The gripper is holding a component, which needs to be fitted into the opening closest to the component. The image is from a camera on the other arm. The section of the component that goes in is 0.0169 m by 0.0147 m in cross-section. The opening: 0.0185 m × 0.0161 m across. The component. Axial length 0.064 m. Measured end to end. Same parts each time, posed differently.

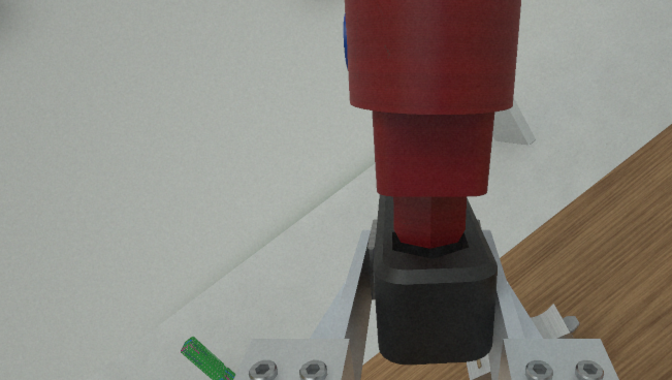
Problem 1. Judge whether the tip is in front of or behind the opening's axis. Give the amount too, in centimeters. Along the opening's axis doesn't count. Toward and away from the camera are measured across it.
behind, 0.1 cm
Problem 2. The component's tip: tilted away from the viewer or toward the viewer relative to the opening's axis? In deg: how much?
toward, 2.9 degrees
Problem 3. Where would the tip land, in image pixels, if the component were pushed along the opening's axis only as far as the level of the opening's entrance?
x=428, y=238

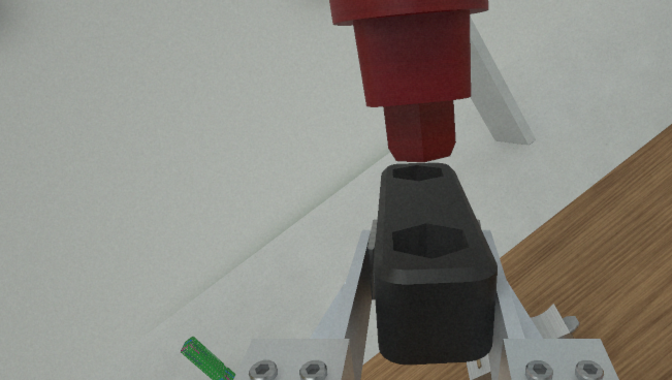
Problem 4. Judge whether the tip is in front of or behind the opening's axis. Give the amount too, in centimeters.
behind, 1.3 cm
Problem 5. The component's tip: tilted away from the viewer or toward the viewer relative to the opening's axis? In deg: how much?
away, 0.1 degrees
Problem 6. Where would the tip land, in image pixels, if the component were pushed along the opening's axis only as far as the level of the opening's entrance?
x=423, y=217

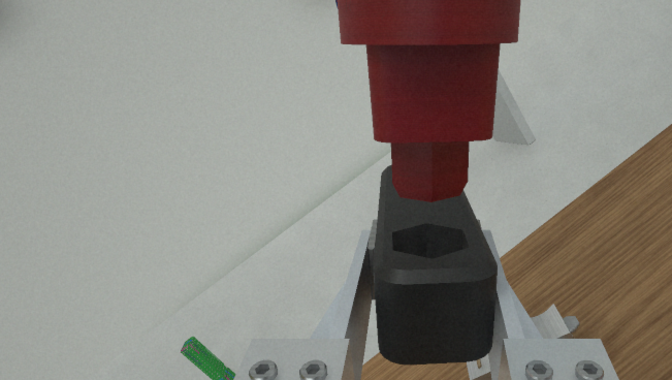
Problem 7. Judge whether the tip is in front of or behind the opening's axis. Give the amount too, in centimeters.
0.0 cm
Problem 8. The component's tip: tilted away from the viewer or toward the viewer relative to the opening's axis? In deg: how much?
0.0 degrees
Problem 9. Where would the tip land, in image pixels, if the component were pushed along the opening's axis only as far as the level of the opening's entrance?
x=429, y=239

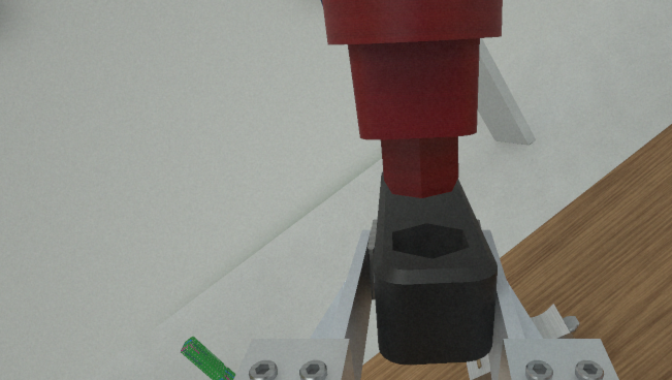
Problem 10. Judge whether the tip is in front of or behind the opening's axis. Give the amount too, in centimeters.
behind, 0.1 cm
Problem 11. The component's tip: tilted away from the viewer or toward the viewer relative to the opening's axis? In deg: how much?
toward, 0.1 degrees
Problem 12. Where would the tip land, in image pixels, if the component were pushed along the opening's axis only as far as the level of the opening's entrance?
x=422, y=237
